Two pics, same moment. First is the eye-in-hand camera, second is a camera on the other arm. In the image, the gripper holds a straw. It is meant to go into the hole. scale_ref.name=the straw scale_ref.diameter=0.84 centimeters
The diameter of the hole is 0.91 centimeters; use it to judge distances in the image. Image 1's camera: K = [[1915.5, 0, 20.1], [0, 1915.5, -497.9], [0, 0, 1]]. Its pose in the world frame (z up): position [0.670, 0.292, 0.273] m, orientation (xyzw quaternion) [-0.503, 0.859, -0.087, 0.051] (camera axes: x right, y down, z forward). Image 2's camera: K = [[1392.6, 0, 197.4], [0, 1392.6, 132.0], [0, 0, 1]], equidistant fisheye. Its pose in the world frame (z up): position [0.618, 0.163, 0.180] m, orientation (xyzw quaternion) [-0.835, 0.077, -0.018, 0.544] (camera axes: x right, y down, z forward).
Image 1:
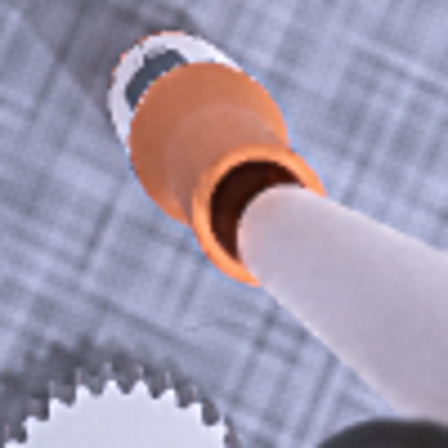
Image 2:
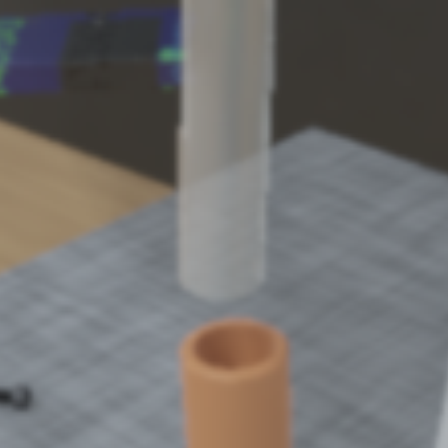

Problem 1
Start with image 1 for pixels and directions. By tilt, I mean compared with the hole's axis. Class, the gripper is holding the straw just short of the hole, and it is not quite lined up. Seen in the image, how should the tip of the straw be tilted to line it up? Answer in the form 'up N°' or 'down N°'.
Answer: up 4°
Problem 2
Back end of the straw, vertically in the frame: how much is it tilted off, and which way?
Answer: 4°, up
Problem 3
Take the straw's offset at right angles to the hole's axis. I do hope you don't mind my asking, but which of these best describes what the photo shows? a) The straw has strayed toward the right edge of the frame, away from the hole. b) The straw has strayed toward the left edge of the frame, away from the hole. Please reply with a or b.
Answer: a
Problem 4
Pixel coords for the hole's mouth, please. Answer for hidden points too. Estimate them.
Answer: [260, 213]
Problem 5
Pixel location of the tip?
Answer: [289, 239]
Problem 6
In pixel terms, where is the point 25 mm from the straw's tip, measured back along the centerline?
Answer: [340, 273]
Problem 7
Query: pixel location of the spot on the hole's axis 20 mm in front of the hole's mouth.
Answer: [292, 256]
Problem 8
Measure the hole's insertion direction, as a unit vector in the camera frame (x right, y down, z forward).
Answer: [0.00, 0.20, 0.98]
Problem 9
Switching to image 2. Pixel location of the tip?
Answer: [221, 277]
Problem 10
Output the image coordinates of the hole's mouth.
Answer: [234, 346]
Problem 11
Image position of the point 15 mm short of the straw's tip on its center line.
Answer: [224, 148]
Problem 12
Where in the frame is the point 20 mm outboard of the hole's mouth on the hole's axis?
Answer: [225, 179]
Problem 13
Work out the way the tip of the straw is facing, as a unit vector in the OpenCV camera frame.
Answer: [-0.01, 0.90, 0.44]
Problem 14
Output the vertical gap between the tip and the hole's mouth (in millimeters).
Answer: 9.1
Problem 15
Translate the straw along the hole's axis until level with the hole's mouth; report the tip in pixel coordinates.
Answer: [225, 351]
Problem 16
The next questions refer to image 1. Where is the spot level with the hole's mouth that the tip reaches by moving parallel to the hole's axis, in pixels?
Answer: [274, 221]
